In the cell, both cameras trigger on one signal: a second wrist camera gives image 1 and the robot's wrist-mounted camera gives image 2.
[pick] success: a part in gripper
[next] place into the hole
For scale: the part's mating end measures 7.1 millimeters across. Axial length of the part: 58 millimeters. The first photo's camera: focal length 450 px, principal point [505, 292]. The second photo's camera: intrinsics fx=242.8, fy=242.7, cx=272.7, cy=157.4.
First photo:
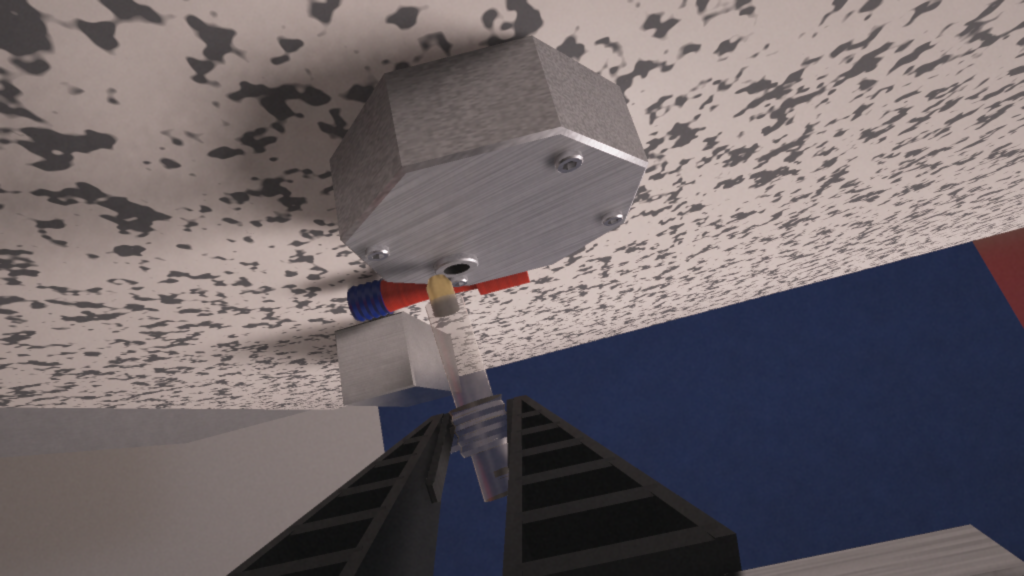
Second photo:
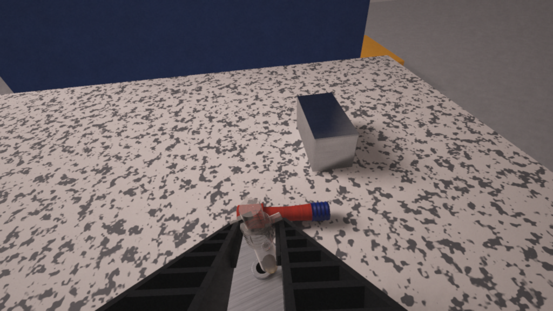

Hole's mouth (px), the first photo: [456, 269]
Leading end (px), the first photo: [436, 278]
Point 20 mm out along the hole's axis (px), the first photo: [471, 337]
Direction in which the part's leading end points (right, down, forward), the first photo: [-0.32, -0.90, 0.29]
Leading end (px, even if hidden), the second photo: [271, 269]
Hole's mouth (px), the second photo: [262, 267]
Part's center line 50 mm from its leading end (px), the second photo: [253, 217]
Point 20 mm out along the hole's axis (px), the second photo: [258, 250]
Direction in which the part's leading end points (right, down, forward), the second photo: [0.16, 0.74, 0.65]
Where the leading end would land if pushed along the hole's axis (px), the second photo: [272, 270]
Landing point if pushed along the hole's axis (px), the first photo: [435, 272]
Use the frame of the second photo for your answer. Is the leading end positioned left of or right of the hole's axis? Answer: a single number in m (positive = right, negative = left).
0.0053
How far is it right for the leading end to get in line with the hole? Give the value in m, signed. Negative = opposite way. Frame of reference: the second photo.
-0.0053
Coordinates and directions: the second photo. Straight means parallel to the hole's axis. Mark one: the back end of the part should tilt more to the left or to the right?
right
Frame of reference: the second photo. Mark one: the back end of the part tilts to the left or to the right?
left
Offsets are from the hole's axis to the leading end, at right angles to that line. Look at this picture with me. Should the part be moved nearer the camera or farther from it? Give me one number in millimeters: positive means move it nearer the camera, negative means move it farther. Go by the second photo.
-3.0 mm
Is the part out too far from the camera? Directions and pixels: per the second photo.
No
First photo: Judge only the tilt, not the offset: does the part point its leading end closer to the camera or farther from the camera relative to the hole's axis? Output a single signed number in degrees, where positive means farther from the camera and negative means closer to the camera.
1
